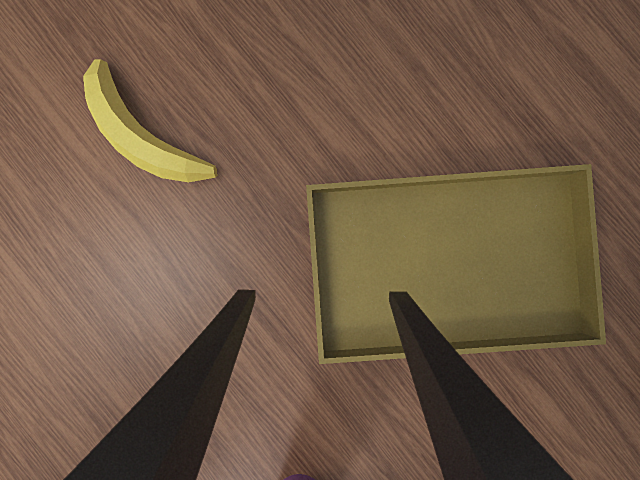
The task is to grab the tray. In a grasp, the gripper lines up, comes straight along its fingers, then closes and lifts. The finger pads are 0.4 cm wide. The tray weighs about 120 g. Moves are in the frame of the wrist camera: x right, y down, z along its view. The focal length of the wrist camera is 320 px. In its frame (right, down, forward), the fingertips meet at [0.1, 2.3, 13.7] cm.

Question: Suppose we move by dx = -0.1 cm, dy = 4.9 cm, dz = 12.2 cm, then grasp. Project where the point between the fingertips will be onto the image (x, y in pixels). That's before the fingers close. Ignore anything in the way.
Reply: [319, 329]

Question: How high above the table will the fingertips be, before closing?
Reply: 0.5 cm

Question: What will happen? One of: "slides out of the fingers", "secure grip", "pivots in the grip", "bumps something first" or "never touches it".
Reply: secure grip
